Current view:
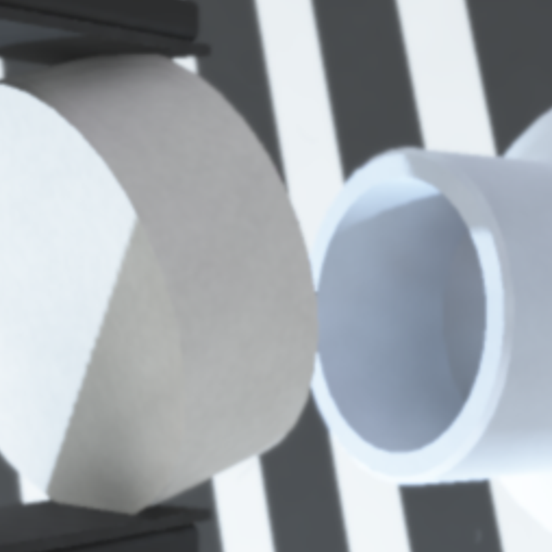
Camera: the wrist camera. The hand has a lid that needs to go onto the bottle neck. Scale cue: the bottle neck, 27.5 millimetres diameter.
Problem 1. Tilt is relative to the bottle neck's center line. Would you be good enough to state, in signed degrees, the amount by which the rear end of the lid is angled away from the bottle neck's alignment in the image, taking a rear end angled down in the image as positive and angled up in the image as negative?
+18°
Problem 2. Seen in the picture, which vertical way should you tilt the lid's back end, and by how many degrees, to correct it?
Up, 18°
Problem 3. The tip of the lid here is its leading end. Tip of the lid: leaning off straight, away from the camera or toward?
Away
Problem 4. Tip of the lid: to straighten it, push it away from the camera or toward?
Toward
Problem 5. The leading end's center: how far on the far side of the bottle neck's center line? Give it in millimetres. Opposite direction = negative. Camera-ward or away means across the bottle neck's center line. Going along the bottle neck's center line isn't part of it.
5
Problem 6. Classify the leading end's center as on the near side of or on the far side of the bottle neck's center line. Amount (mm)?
far side, 5 mm
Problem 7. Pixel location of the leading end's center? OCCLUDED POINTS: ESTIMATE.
[174, 259]
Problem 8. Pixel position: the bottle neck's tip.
[396, 315]
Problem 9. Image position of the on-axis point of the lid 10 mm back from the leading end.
[63, 298]
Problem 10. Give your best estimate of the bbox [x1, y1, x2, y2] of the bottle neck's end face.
[302, 154, 503, 476]
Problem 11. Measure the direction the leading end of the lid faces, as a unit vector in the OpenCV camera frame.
[0.64, -0.29, 0.71]
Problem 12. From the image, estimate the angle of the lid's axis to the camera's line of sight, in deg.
56°
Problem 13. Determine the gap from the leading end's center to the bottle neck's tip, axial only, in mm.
18 mm
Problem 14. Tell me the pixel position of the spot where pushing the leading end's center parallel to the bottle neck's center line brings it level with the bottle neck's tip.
[363, 266]
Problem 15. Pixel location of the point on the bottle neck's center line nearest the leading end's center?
[205, 312]
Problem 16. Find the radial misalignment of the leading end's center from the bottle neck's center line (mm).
6 mm
